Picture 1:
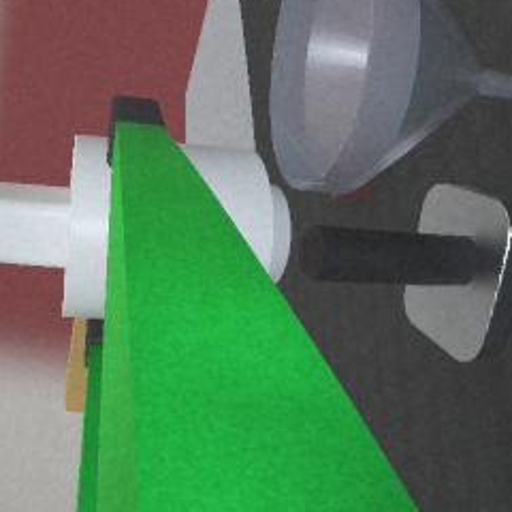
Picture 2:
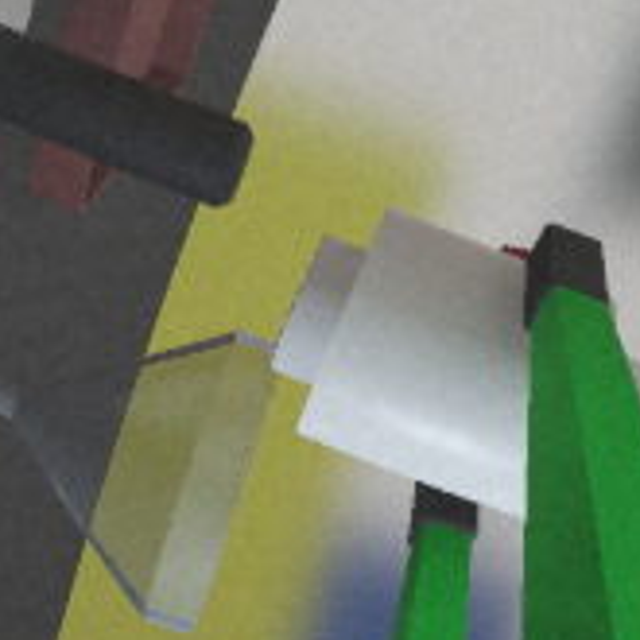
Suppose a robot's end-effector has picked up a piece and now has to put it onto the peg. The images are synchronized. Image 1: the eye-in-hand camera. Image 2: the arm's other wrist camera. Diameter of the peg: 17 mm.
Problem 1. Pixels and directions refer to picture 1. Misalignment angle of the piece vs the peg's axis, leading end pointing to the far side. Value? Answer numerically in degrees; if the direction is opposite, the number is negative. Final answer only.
5

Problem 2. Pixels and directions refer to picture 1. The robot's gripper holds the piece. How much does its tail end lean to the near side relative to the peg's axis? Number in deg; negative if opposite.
5

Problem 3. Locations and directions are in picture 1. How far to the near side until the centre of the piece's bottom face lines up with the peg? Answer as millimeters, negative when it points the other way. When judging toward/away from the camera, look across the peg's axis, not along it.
-19.4

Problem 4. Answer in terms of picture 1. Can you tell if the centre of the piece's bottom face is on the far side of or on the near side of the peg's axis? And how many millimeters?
19.4 mm to the near side

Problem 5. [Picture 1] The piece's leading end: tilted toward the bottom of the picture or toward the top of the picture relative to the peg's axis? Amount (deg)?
3° up
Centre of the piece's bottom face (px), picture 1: (270, 236)
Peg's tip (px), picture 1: (306, 252)
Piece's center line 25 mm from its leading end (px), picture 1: (177, 232)
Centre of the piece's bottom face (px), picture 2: (298, 300)
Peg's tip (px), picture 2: (242, 170)
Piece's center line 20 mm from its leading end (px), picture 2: (401, 343)
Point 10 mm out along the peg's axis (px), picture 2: (292, 189)
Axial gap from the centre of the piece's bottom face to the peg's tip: 18.0 mm
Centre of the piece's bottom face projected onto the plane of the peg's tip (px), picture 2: (204, 265)
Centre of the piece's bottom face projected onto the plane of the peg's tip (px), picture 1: (333, 241)

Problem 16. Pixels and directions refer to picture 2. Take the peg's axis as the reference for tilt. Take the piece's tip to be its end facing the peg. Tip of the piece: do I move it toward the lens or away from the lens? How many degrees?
Toward the lens, 5°

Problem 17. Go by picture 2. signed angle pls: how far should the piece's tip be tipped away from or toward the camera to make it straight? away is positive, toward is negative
-5°
